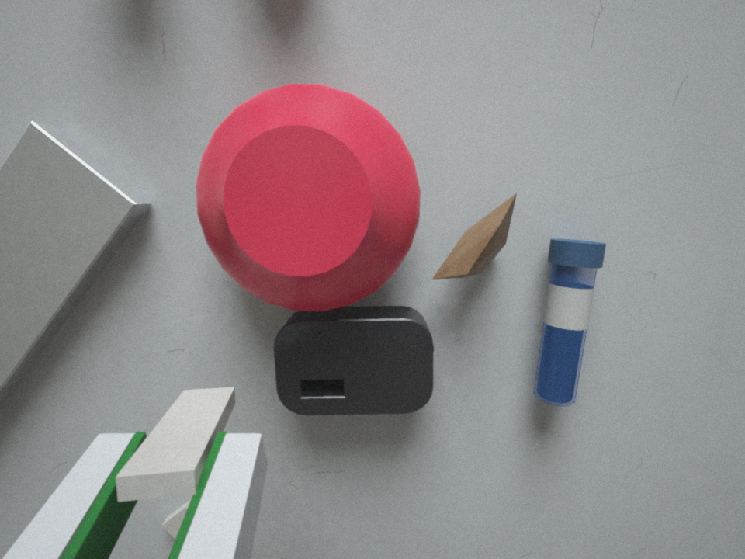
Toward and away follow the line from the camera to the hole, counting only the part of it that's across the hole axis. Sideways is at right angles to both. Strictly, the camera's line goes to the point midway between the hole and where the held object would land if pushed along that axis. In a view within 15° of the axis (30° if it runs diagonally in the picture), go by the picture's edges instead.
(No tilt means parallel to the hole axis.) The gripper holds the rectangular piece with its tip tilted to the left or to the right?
The tip is tilted to the left.
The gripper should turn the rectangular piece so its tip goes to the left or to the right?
So the tip goes to the right.
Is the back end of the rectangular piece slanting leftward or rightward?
It slants rightward.
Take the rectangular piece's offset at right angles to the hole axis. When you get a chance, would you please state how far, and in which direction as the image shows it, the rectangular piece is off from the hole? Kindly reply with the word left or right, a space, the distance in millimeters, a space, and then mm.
left 26.8 mm
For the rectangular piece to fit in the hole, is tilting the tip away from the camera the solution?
No
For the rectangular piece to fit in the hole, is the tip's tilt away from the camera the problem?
Yes
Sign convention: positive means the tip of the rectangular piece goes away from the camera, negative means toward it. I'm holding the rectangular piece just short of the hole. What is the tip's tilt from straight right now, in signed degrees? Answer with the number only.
7
